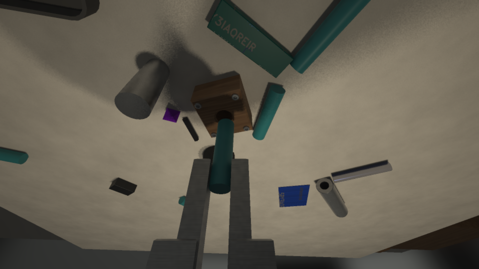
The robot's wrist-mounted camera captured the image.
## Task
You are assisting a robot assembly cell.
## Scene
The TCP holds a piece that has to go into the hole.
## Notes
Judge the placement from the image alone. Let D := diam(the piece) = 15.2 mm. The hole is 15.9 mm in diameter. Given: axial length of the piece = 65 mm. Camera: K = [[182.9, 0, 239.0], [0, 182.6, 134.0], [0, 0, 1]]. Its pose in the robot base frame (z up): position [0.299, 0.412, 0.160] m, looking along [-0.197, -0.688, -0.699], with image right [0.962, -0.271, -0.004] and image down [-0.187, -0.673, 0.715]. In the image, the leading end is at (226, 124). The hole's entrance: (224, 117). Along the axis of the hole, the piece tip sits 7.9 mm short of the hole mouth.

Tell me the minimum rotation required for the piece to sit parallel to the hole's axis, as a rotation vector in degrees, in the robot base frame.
[0, 1, 0]
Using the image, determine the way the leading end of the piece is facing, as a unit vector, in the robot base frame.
[0.01, 0.00, -1.00]
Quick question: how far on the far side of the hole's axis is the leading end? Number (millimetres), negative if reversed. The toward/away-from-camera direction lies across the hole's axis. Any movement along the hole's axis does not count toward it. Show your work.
Leading end at (226, 124), hole at (224, 117)
Gap along the axis ≈ 7.9 mm
Pushed straight in, it lands at (226, 119)
Its miss has a component of 1.1 px away from the camera
Scale that way ≈ 0.79 px/mm
Offset = 1.1 / 0.79 = 1.4 mm
Final answer: 1.4
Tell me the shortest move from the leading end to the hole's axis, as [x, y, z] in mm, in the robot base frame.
[-1.6, 2.2, 0.0]
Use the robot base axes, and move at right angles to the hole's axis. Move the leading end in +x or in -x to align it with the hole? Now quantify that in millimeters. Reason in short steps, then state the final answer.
Move right ≈ -2.4 mm, along [0.92, -0.39, 0.00]
Move away from the camera ≈ -1.4 mm, along [-0.39, -0.92, 0.00]
x: -2.4 × 0.92 + -1.4 × -0.39 = -1.7 mm
Final answer: -x, 1.7 mm
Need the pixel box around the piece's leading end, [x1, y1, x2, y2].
[217, 118, 234, 130]
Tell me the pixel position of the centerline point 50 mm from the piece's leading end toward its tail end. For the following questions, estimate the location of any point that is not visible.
(221, 170)
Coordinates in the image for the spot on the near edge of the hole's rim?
(224, 111)
